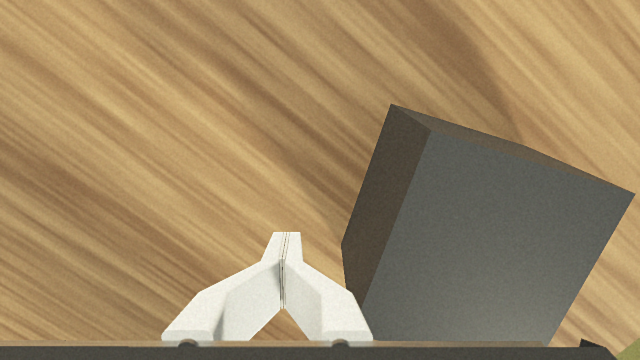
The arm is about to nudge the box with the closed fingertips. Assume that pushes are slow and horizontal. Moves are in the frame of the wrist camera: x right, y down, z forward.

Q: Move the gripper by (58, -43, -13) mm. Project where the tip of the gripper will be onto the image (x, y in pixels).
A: (445, 143)

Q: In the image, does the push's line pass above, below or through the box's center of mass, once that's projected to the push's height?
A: Above it

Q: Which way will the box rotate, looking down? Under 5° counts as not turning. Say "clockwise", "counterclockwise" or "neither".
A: clockwise
